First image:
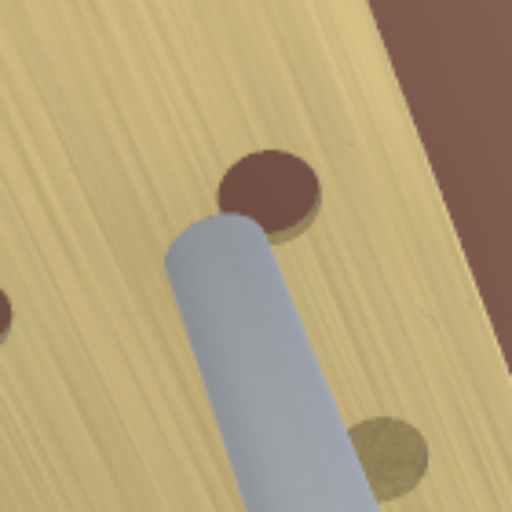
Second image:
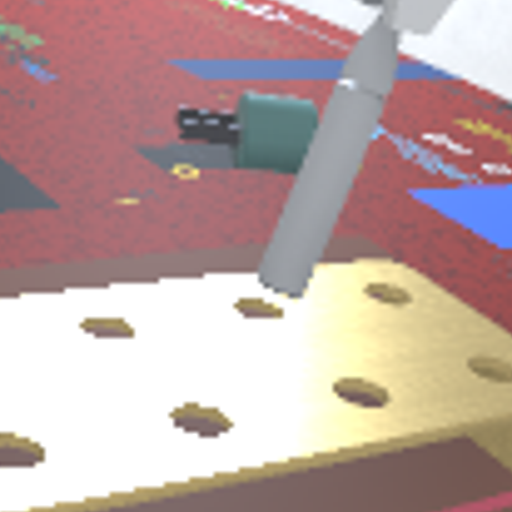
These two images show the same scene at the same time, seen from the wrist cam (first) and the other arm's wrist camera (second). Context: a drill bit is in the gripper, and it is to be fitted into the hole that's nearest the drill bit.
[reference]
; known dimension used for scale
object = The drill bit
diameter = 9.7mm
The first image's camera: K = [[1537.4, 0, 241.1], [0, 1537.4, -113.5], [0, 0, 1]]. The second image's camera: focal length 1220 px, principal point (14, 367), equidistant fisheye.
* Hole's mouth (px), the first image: (269, 198)
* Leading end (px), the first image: (212, 245)
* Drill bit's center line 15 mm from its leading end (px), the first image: (260, 372)
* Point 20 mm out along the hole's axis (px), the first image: (292, 309)
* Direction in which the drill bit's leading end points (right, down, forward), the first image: [-0.29, -0.54, 0.80]
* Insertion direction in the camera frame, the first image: [-0.08, -0.28, 0.96]
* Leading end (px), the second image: (277, 291)
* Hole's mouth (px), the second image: (258, 309)
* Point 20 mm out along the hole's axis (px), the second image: (276, 211)
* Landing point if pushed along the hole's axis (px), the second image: (271, 323)
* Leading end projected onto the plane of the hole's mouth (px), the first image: (208, 211)

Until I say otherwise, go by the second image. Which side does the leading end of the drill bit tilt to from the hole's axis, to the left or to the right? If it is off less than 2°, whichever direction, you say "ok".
Left

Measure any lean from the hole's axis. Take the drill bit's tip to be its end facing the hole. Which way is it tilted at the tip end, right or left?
left

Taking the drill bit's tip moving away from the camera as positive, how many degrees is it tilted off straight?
-17°

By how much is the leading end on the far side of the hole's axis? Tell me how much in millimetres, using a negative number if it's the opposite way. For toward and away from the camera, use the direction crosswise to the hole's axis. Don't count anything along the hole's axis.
-5

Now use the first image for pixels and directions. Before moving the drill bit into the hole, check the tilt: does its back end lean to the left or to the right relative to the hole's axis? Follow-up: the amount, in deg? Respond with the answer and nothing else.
Right, 10°

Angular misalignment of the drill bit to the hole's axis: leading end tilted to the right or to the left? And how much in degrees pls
Left, 10°
